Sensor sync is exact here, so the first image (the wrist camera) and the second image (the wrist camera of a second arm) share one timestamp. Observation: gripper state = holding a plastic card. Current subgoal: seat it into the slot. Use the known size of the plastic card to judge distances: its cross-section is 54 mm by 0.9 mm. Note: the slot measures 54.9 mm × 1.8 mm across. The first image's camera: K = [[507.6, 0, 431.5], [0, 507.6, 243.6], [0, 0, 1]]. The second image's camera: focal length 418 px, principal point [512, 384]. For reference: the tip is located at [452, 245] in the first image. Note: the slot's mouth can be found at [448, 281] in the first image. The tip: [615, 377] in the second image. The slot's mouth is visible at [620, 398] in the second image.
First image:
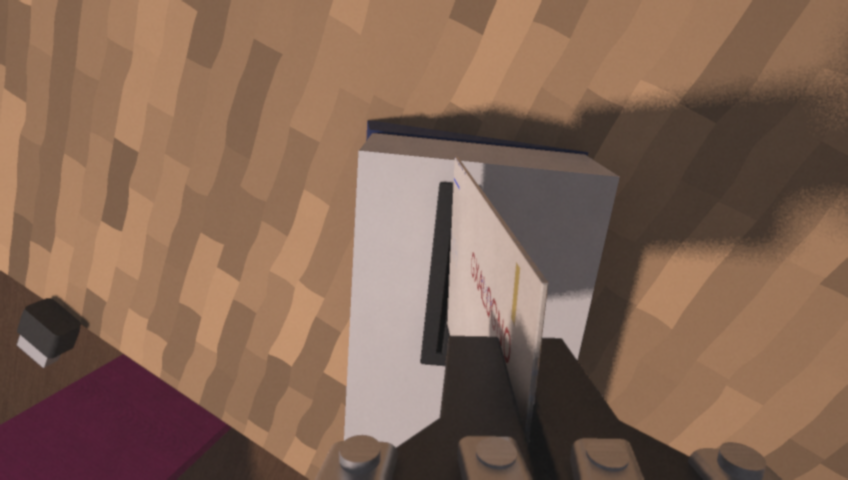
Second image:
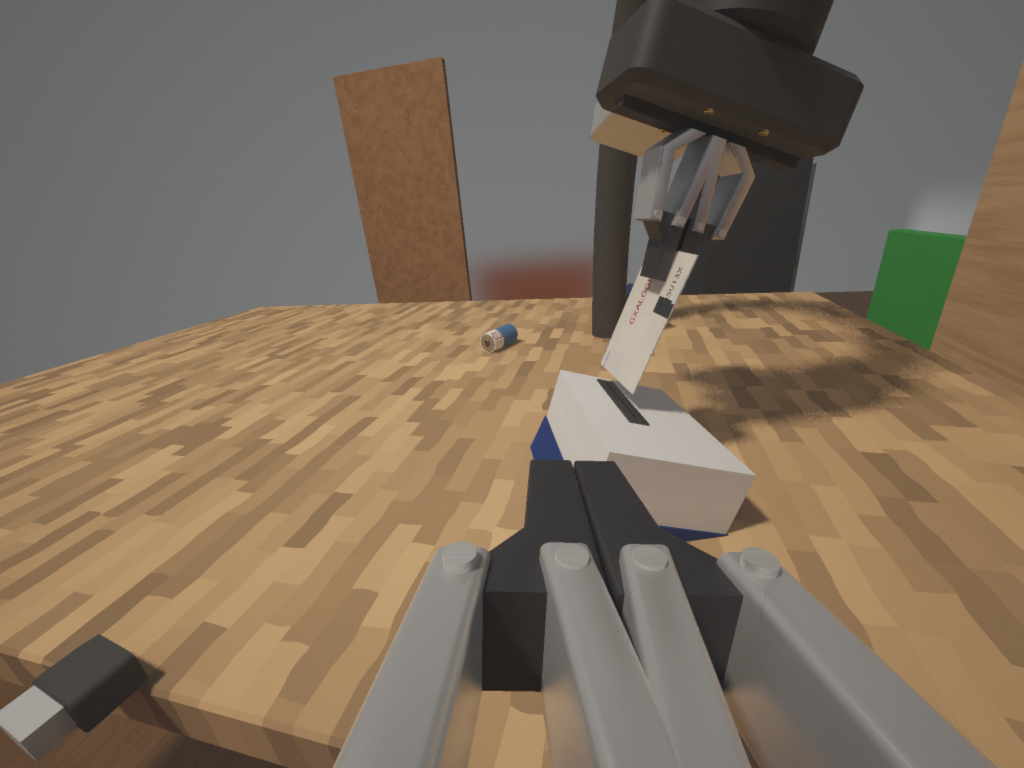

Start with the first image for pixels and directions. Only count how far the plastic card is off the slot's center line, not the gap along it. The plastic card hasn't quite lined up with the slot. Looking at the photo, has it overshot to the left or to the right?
It has overshot to the right.
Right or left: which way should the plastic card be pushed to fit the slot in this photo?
It should be pushed to the left.
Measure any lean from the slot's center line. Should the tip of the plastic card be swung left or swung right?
It should be swung right.
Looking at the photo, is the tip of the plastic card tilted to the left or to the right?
To the left.
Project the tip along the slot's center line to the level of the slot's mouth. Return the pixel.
[451, 236]
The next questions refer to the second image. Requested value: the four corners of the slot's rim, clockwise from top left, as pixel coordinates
[606, 382], [608, 383], [637, 418], [634, 417]
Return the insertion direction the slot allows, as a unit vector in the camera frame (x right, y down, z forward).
[-0.23, 0.91, 0.35]
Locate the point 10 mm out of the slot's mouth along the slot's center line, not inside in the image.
[625, 384]
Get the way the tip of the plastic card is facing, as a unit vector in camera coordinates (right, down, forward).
[-0.32, 0.89, 0.33]
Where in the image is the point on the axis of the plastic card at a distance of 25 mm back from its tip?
[630, 343]
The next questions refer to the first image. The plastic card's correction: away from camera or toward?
Away from the camera.
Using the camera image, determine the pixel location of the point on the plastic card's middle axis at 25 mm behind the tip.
[464, 279]
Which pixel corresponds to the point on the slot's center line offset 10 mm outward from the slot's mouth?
[449, 294]
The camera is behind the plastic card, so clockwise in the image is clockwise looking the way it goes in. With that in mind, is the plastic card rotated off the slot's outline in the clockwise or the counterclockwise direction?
It's rotated off in the counterclockwise direction.
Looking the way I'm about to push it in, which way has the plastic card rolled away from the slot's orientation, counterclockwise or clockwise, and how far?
Counterclockwise, 4°.
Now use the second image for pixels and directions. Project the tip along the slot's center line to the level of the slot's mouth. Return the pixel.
[611, 388]
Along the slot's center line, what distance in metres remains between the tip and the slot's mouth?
0.008 m
